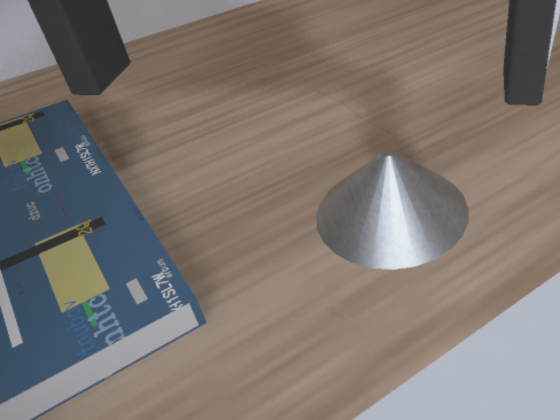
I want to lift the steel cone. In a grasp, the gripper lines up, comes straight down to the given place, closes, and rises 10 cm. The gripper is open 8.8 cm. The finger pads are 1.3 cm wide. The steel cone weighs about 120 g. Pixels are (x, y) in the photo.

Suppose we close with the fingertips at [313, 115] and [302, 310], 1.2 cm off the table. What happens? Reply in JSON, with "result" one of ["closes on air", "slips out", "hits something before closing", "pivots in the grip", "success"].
{"result": "closes on air"}
